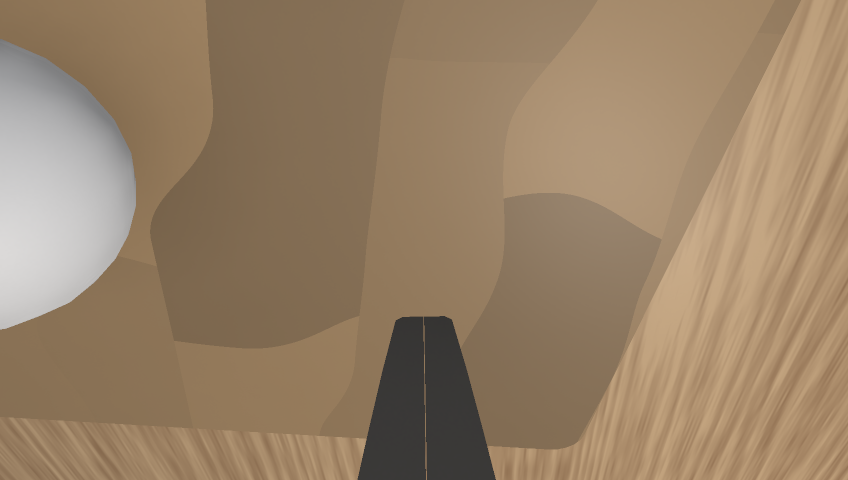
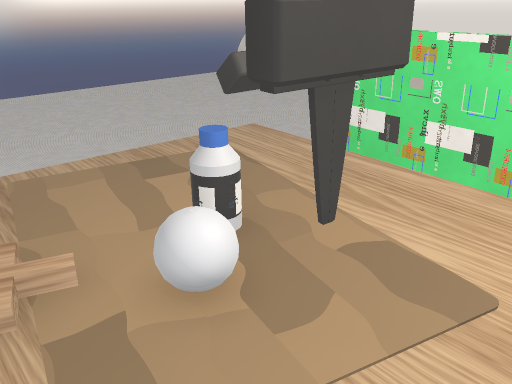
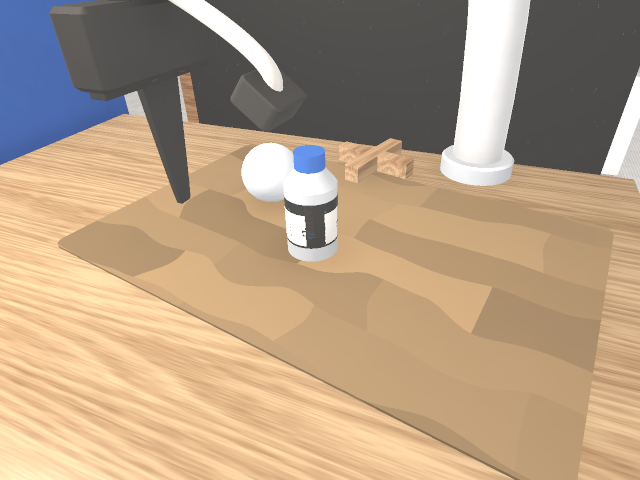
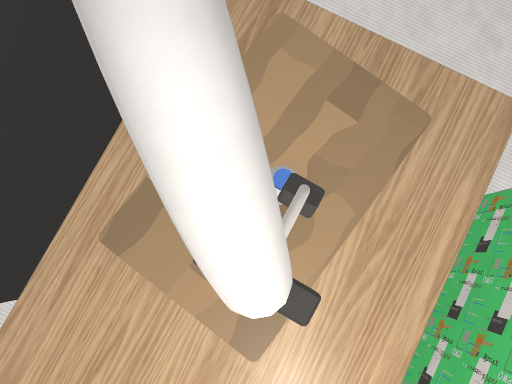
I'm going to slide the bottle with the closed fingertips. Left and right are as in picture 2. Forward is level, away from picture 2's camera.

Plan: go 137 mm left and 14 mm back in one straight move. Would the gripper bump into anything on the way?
Yes
